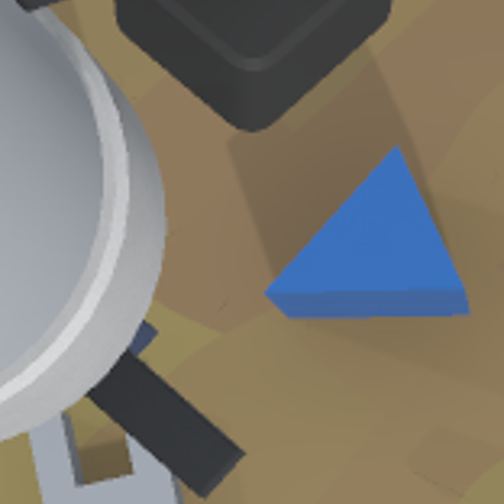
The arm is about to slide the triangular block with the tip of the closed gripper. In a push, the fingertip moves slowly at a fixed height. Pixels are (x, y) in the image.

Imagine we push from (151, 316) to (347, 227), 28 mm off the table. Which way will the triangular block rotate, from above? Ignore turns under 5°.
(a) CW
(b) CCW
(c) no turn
c
